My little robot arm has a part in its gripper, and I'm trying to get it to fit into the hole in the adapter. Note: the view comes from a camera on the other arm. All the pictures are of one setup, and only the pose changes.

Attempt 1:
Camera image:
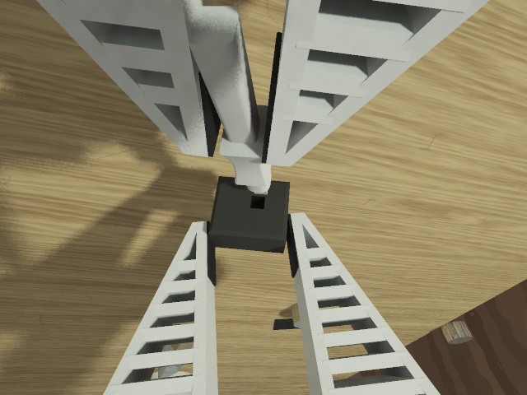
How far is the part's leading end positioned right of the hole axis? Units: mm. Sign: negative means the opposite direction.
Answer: 1.4
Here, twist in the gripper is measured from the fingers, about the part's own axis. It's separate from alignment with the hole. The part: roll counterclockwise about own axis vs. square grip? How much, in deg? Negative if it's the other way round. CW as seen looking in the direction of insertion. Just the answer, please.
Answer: -1
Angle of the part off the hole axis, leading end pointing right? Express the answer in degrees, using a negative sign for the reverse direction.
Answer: 6
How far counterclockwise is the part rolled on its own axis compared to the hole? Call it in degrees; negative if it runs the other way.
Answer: -2
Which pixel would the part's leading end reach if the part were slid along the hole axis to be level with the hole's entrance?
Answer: (261, 199)

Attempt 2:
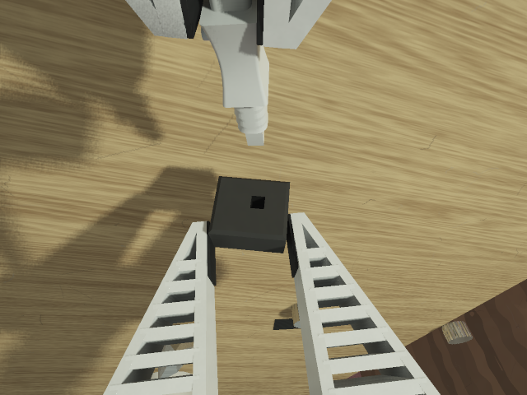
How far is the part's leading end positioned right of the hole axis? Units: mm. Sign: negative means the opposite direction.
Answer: 0.1
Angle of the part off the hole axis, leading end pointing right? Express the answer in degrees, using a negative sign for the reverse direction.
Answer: 5
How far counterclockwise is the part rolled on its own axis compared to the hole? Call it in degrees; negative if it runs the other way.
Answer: 4
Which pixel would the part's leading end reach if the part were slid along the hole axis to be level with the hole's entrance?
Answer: (257, 192)

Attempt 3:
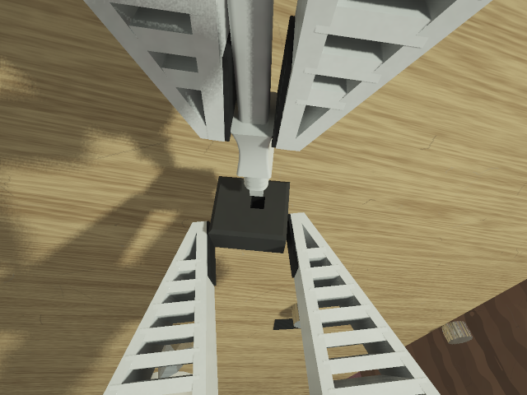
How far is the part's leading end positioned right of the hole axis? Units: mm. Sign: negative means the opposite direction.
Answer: -0.1
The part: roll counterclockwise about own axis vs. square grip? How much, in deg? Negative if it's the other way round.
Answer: 0
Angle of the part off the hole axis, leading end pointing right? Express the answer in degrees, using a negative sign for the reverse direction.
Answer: 0
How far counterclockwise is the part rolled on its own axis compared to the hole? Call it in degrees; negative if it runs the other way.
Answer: 0
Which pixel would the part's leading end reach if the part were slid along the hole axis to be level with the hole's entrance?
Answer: (257, 202)

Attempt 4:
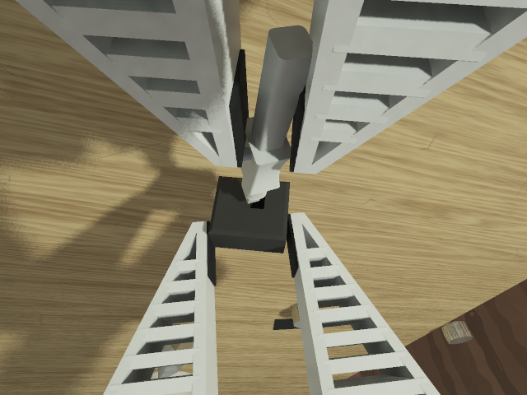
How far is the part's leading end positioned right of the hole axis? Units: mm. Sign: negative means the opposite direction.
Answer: -1.9
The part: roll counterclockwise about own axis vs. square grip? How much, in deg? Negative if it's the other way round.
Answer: 24
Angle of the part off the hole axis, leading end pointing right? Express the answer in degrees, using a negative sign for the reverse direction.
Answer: -7
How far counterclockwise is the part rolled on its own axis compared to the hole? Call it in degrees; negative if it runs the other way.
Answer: 25
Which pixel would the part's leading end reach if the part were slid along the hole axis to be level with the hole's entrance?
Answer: (251, 201)

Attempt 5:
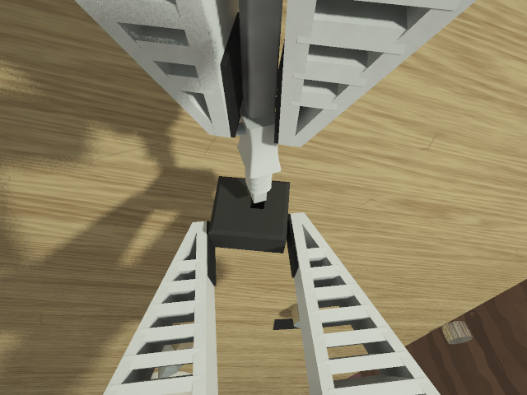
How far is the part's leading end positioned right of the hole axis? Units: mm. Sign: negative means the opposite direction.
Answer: 0.2
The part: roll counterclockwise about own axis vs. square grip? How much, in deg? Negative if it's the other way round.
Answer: 28
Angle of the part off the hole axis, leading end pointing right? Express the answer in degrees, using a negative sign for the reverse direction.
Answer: -1
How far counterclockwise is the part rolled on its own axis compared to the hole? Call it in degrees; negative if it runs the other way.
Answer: 24
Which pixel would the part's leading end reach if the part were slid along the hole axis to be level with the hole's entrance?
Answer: (258, 205)
